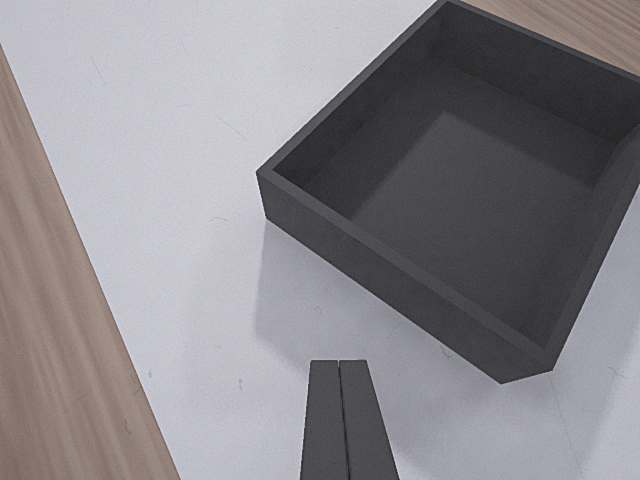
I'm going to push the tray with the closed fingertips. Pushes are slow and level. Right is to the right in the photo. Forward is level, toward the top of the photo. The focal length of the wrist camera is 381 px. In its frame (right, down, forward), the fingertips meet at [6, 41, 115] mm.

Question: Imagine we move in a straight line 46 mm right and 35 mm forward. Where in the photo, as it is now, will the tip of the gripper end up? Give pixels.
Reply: [470, 269]

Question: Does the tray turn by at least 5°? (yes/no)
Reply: yes

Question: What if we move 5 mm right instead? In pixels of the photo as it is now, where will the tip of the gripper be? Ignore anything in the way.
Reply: [355, 375]

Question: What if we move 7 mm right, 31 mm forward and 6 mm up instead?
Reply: [357, 273]
